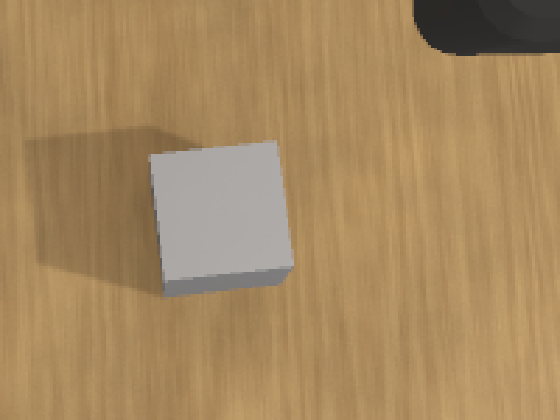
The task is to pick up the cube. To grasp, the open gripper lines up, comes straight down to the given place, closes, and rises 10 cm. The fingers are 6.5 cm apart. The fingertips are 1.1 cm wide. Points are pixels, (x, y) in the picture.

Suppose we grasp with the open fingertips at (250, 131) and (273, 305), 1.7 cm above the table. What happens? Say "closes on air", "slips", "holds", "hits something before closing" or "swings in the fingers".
holds
